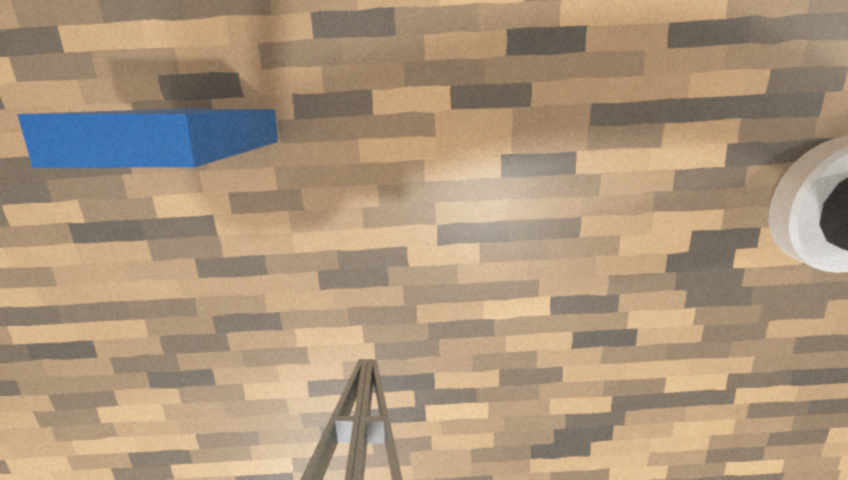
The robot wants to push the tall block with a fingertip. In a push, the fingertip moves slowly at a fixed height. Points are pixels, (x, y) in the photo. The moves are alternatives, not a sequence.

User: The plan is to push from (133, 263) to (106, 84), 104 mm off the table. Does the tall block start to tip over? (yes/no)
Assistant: yes

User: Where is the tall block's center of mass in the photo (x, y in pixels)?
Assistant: (180, 131)

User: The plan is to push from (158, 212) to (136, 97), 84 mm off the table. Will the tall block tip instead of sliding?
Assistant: Yes
